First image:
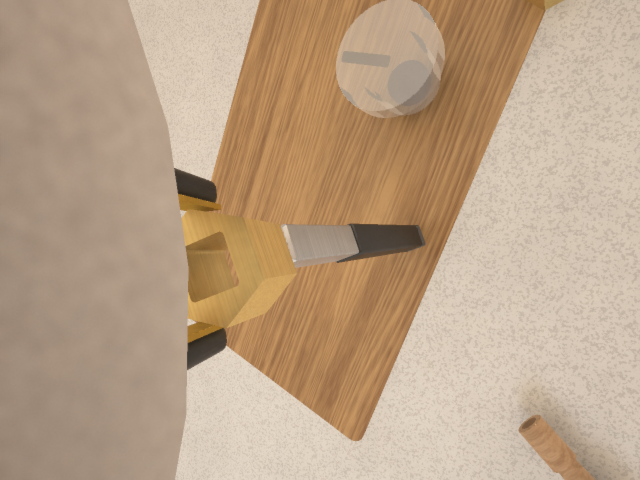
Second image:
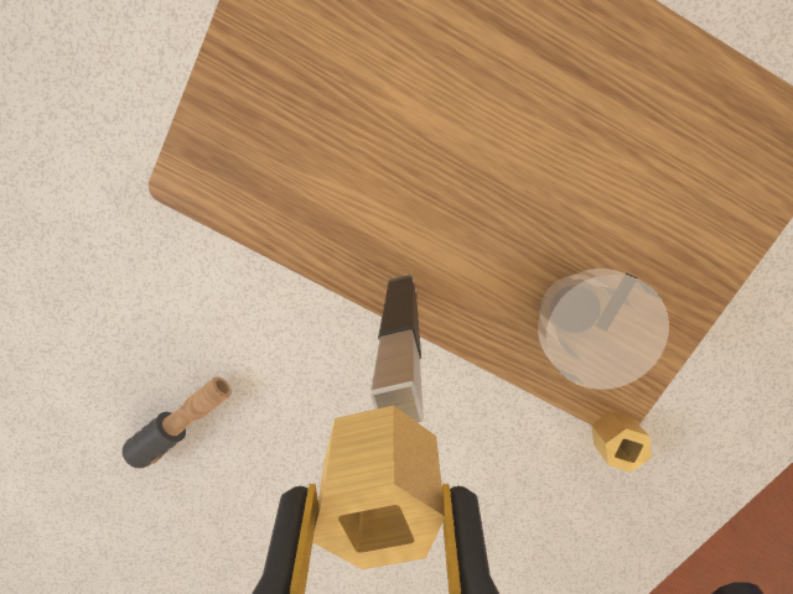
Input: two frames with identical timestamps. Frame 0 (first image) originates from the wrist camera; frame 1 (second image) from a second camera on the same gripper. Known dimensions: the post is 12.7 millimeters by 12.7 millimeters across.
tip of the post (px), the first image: (274, 248)
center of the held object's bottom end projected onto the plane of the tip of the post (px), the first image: (282, 260)
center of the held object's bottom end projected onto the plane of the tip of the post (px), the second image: (382, 416)
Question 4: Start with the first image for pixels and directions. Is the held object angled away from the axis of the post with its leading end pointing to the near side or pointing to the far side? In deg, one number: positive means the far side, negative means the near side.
15.5
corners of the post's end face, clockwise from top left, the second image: (373, 394), (411, 386), (420, 420), (383, 428)
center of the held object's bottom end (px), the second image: (379, 447)
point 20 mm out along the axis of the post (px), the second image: (395, 447)
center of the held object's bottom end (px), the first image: (250, 264)
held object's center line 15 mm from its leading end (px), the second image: (378, 499)
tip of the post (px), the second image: (397, 407)
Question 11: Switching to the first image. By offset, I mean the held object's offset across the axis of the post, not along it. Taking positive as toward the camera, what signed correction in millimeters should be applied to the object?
-3 mm
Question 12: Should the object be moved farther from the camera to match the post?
Yes
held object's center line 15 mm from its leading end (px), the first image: (223, 266)
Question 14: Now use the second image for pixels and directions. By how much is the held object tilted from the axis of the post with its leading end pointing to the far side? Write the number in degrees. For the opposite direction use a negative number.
-15.4
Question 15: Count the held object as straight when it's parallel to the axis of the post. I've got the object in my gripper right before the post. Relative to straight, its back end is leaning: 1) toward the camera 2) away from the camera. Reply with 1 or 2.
2
